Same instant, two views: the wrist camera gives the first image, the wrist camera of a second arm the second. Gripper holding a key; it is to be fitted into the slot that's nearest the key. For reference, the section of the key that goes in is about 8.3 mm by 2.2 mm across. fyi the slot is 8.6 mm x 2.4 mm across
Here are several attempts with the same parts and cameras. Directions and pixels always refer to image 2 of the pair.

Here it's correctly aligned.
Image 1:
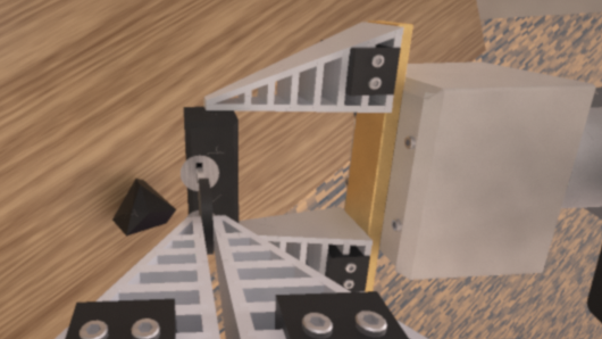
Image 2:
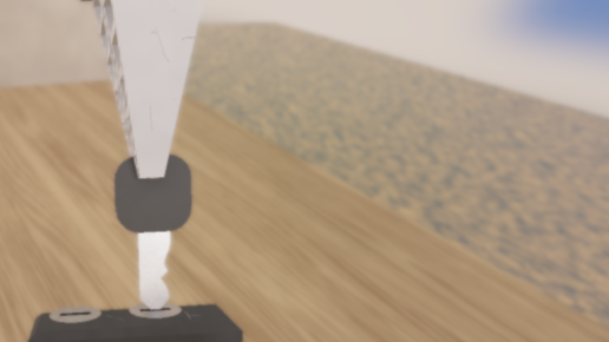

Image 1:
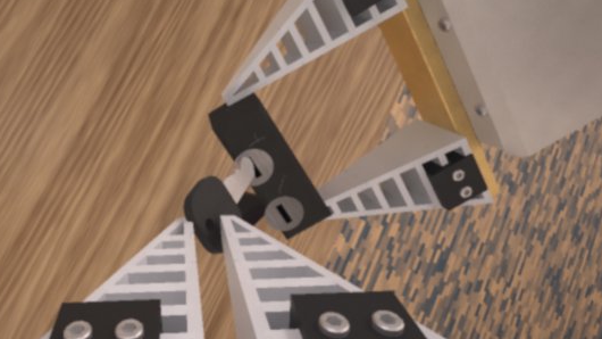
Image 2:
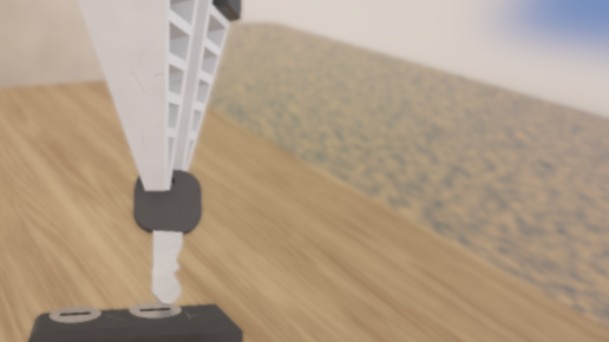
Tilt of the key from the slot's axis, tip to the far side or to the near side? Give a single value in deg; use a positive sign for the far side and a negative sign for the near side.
-30

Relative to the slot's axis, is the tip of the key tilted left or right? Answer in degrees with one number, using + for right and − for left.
-1

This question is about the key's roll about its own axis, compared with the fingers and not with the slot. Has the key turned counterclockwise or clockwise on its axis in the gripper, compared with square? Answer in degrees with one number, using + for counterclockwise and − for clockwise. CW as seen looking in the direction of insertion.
34

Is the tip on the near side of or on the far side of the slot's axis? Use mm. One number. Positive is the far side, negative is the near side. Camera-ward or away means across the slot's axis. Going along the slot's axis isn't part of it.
0.6

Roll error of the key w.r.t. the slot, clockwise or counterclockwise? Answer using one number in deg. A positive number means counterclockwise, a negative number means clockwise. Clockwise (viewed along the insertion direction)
0

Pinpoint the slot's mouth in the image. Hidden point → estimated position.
[155, 309]

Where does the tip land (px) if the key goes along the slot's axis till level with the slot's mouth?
[167, 309]
